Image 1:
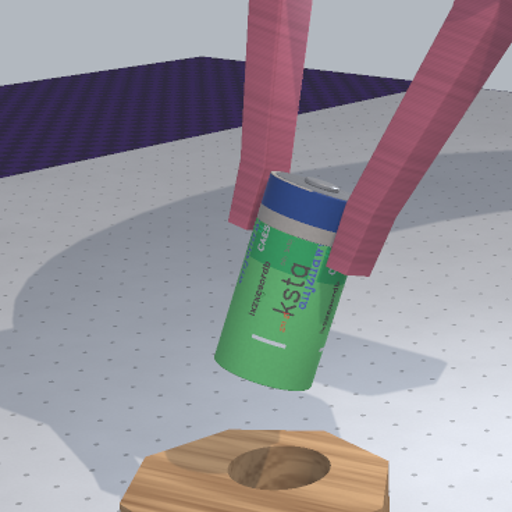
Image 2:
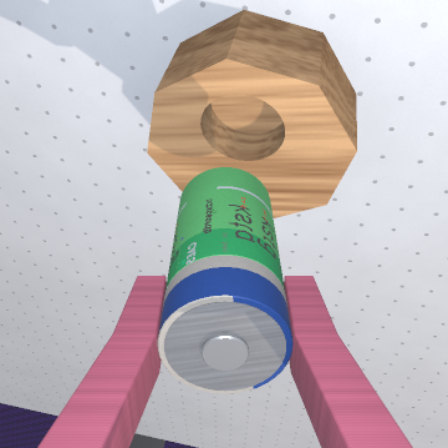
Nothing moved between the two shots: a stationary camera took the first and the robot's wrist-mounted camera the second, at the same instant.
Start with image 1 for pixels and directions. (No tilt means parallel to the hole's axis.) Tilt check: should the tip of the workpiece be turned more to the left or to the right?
right
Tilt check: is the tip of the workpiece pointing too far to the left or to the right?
left
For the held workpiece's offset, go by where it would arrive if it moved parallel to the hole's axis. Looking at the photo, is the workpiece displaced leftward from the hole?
Yes
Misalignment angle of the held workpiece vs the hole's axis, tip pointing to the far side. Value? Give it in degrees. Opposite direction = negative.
-5.6
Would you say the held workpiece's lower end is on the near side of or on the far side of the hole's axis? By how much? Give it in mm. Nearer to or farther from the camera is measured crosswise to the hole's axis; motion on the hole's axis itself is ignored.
Near side, 4 mm
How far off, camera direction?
4 mm too close to the camera.
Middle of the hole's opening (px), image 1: (279, 467)
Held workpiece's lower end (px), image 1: (262, 372)
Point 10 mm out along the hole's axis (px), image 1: (277, 433)
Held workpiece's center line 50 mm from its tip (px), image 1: (321, 187)
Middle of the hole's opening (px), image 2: (242, 129)
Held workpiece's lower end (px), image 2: (225, 206)
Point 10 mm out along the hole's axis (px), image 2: (236, 150)
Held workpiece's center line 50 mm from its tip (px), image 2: (225, 349)
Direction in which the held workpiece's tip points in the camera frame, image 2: [0.00, -0.43, 0.90]
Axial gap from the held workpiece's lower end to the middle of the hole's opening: 29 mm
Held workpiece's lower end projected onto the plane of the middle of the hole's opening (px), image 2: (241, 140)
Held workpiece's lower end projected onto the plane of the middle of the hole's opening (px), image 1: (267, 473)
